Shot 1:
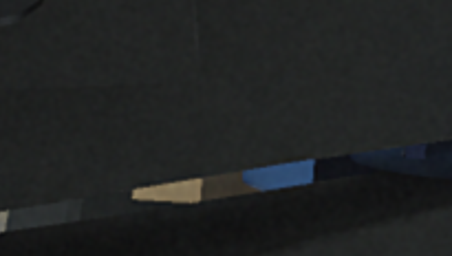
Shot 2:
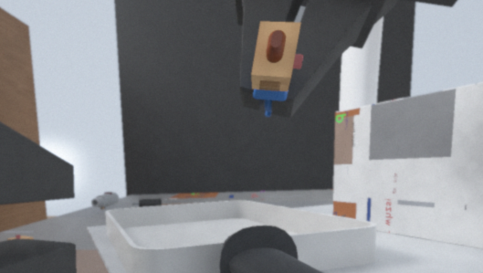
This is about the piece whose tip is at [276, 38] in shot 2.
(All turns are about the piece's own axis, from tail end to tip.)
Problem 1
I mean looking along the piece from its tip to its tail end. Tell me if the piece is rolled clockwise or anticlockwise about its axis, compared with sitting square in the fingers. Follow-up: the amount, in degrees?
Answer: 10° anticlockwise

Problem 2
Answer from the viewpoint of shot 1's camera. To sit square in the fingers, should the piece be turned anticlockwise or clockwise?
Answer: Anticlockwise

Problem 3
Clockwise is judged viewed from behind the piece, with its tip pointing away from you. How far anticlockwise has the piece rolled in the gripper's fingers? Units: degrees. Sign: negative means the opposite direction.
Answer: -10

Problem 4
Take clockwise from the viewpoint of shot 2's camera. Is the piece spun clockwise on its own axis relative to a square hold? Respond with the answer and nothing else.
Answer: No
